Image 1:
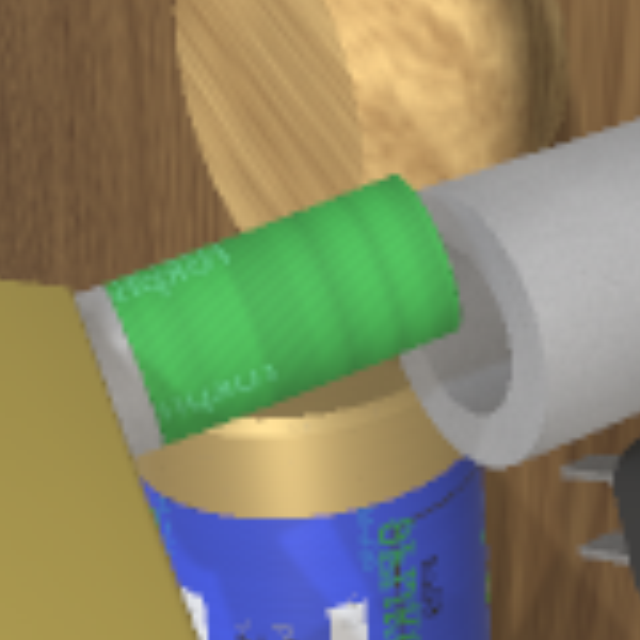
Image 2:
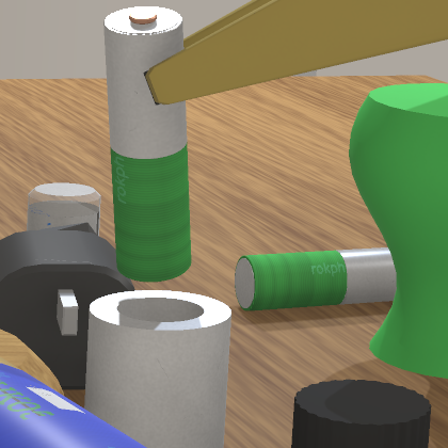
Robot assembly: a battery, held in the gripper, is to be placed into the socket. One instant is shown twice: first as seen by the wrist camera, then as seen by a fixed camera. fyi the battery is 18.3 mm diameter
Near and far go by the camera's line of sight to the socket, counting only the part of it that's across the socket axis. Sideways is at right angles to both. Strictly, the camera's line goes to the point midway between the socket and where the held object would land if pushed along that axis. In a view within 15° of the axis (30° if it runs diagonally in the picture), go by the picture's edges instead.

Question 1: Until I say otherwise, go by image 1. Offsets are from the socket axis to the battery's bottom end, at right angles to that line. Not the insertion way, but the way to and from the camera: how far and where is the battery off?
11.5 mm too close to the camera

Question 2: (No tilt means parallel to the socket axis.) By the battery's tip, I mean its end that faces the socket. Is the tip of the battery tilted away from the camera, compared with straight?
No

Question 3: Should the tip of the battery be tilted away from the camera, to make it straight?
Yes

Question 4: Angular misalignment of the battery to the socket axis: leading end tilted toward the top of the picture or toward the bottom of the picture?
Up
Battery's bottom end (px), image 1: (426, 252)
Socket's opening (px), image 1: (459, 329)
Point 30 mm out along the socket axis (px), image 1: (224, 410)
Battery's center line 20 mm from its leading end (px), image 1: (252, 320)
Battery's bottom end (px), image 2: (154, 264)
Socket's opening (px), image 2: (160, 309)
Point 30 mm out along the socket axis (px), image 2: (167, 186)
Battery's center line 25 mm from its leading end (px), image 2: (150, 173)
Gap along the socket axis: 7.1 mm
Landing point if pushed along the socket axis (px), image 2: (152, 292)
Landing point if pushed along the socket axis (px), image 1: (480, 234)

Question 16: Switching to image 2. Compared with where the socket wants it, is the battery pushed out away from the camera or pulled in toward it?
Pushed out
